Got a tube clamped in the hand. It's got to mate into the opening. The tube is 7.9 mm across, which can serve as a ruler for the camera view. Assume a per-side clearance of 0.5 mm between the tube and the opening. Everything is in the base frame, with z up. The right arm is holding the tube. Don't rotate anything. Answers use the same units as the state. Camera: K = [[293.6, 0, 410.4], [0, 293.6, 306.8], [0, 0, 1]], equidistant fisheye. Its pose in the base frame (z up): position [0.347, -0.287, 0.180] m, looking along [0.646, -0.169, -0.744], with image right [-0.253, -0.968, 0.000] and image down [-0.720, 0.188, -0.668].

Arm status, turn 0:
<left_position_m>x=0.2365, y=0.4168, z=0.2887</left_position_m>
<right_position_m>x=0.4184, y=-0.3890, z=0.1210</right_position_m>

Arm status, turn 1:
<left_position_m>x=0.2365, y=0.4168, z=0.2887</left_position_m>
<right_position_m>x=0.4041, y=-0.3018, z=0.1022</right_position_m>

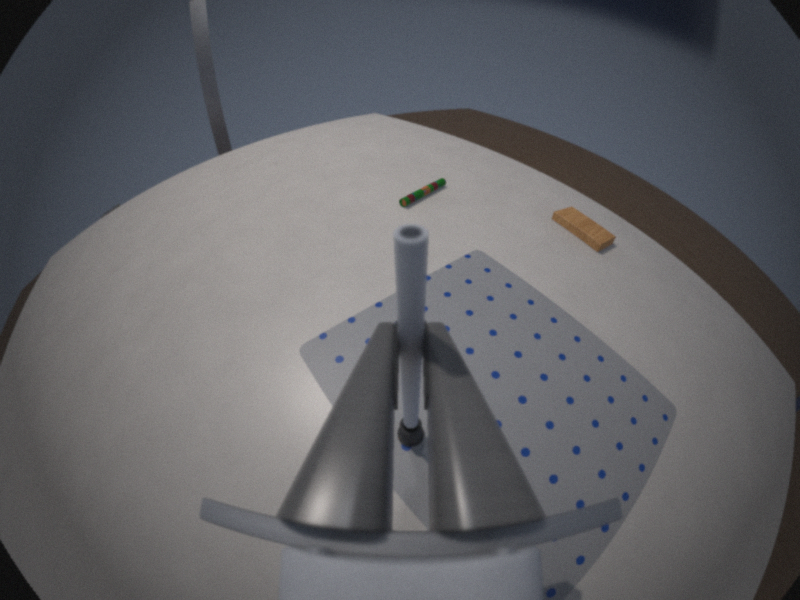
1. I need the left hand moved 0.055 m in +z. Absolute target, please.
x=0.2365, y=0.4168, z=0.3437
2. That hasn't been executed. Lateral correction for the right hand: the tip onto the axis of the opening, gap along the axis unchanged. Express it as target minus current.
x=0.0004, y=-0.0001, z=0.0000
